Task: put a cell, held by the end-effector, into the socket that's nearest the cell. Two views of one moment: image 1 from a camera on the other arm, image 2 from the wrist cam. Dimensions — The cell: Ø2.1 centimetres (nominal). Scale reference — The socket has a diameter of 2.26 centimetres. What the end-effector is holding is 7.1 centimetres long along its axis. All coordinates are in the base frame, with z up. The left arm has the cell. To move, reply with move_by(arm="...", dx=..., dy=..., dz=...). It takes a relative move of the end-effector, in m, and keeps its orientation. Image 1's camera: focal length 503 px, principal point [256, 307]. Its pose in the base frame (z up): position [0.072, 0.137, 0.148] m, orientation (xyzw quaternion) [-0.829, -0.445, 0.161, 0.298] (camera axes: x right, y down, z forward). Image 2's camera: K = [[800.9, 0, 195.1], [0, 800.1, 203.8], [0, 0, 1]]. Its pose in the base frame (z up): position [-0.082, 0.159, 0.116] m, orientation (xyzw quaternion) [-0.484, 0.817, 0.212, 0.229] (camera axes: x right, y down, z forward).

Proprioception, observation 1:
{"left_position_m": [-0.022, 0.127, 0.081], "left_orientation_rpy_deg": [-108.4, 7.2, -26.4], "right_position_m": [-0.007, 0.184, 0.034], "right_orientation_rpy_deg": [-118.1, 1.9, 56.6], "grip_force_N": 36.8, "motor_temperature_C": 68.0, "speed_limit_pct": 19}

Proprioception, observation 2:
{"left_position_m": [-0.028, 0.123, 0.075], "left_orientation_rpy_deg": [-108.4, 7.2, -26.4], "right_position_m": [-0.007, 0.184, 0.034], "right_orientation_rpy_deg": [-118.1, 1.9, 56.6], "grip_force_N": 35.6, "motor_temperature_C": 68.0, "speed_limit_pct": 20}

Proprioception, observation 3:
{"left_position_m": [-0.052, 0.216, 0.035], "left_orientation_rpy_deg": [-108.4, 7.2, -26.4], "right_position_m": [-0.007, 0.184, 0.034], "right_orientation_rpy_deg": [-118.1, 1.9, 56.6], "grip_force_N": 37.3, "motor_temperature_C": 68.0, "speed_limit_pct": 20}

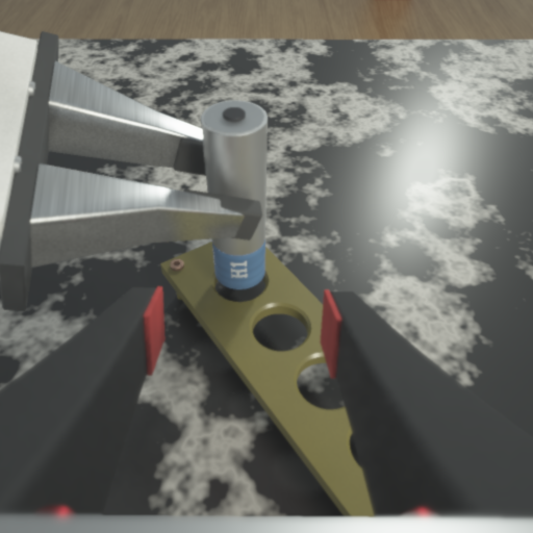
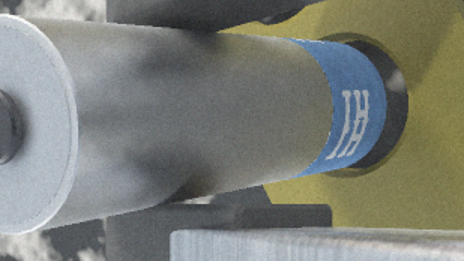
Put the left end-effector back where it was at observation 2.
move_by(arm="left", dx=0.024, dy=-0.093, dz=0.040)
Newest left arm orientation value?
[-108.4, 7.2, -26.4]
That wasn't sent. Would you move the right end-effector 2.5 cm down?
move_by(arm="right", dx=0.000, dy=0.000, dz=-0.025)
